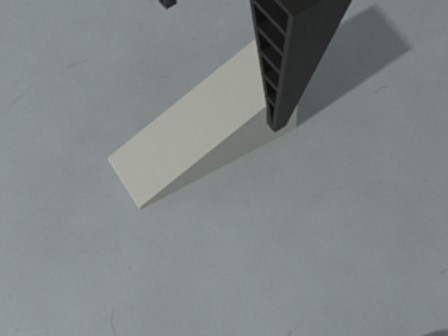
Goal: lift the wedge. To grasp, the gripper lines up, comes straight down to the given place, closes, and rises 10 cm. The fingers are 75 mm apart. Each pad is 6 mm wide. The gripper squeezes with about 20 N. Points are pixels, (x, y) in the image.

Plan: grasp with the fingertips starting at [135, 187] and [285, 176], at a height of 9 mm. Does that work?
No
